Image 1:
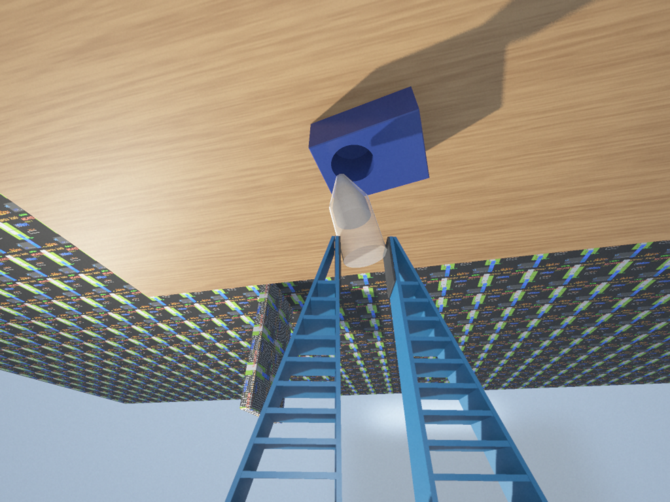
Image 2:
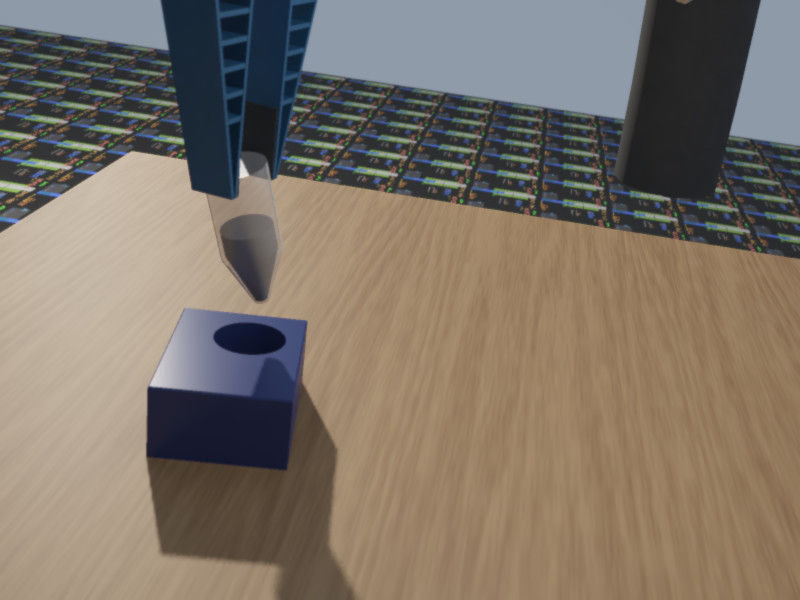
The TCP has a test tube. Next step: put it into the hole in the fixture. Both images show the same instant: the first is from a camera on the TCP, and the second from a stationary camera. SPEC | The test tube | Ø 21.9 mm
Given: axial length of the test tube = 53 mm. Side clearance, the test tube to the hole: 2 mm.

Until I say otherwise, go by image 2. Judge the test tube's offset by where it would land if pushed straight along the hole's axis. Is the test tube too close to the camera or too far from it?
Too far
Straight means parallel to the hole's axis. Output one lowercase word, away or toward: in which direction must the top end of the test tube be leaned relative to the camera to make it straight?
away
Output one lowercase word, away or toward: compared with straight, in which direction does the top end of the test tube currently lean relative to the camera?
toward
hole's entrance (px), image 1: [352, 164]
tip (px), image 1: [340, 177]
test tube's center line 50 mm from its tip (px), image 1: [363, 252]
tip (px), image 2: [261, 299]
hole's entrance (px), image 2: [249, 338]
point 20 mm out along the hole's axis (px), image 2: [253, 286]
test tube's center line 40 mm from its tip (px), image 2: [241, 200]
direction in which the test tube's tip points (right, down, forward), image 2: [0.10, 0.84, 0.54]
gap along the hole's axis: 12.4 mm
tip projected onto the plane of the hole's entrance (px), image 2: [259, 330]
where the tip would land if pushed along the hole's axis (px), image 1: [340, 164]
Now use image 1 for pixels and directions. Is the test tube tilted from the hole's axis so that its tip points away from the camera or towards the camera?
towards
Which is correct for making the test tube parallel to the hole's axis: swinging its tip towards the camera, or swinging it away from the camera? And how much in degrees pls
away, 10°
